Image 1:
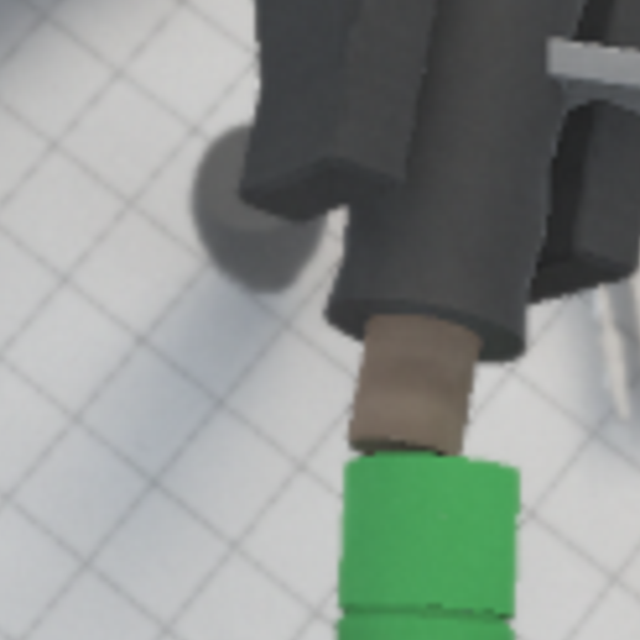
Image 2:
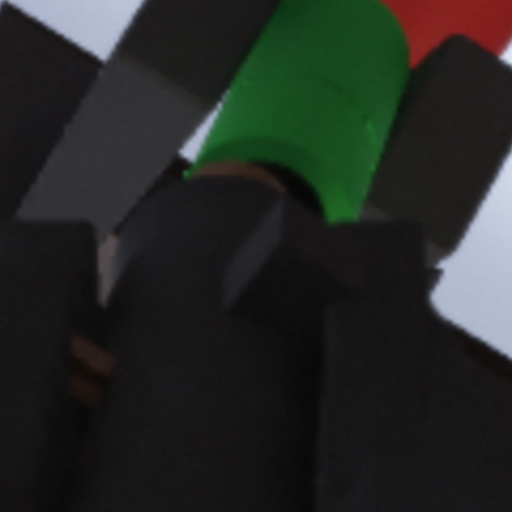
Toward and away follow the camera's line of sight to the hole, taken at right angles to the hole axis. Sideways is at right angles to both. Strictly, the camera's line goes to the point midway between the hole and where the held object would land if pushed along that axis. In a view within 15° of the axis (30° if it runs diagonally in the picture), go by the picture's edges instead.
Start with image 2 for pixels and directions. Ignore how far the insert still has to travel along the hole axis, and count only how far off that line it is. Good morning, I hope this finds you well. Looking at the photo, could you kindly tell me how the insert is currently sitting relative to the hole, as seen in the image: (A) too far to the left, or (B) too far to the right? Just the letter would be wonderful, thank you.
A
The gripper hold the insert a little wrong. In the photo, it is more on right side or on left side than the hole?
Left side
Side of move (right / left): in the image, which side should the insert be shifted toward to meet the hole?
Right
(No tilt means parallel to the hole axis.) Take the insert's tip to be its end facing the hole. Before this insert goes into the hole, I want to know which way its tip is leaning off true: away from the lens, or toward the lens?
Away from the lens
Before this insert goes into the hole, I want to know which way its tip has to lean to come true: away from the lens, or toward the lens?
Toward the lens
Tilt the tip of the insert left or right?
Right
